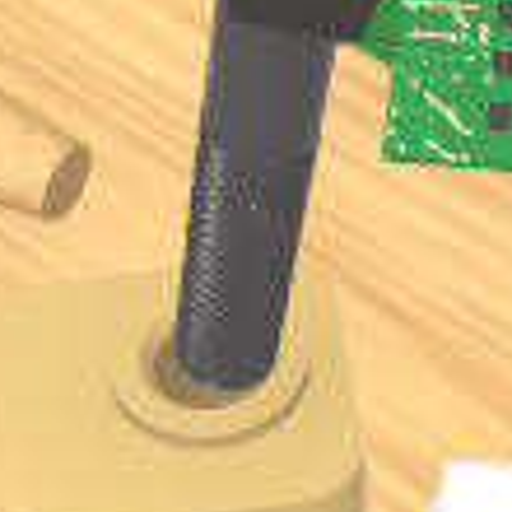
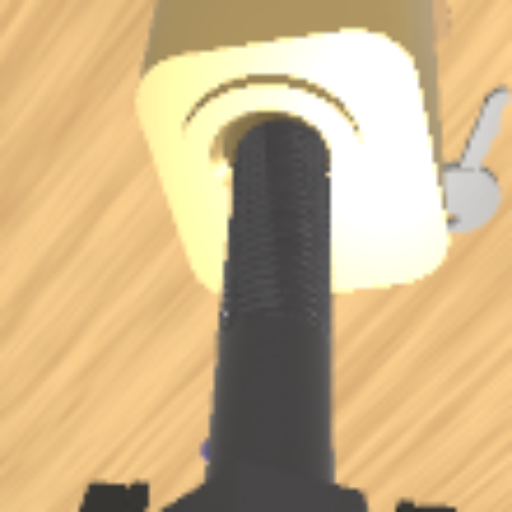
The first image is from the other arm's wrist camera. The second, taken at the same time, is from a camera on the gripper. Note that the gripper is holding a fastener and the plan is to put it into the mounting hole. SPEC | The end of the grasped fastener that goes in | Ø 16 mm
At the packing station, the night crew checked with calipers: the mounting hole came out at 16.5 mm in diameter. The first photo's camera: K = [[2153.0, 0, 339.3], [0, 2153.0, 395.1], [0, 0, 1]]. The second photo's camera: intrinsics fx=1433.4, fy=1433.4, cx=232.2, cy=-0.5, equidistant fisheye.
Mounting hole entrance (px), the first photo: (207, 354)
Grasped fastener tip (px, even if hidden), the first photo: (225, 350)
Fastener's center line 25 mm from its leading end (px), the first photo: (241, 246)
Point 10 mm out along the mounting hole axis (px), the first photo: (202, 313)
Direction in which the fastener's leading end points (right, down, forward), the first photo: [-0.13, 0.56, 0.82]
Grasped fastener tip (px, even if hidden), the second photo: (281, 158)
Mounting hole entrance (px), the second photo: (270, 157)
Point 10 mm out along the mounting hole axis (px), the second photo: (267, 196)
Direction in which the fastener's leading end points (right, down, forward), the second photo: [0.05, -0.41, 0.91]
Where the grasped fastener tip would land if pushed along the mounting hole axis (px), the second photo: (282, 143)
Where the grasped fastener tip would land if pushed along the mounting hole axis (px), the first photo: (227, 366)
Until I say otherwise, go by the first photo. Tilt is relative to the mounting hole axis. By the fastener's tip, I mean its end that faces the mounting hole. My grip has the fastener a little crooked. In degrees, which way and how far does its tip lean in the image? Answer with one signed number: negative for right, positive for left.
9°
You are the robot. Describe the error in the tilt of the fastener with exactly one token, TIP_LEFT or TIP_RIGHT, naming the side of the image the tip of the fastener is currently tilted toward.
TIP_LEFT
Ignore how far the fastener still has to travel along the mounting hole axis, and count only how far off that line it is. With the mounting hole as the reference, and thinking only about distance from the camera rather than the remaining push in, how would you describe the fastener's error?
Closer to the camera than the target
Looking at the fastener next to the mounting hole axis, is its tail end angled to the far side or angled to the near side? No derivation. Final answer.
Near side
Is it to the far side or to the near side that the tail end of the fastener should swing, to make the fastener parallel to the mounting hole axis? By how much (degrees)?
3° to the far side
